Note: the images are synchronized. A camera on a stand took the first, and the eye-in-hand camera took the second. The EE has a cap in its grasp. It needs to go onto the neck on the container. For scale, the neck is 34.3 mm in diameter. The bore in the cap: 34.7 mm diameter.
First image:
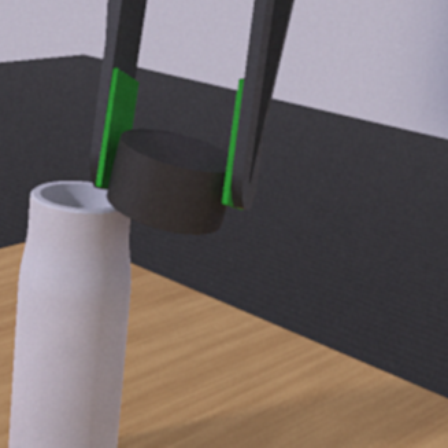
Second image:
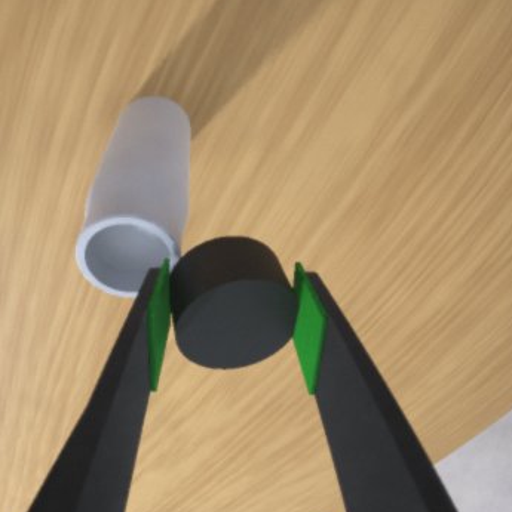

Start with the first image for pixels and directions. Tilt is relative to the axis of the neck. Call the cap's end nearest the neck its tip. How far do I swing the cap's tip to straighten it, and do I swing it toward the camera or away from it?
2°, toward the camera
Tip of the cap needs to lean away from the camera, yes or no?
No
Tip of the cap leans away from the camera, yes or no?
Yes
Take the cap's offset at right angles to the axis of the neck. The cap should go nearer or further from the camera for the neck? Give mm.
Further, 16.8 mm.
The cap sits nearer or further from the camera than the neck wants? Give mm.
Nearer, 16.8 mm.
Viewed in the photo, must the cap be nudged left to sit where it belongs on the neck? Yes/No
Yes
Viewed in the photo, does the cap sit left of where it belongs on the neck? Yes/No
No
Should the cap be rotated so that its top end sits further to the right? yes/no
no
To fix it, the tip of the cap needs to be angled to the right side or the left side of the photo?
It needs to be angled to the right side.
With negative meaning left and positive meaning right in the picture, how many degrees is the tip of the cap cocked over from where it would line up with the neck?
-9°
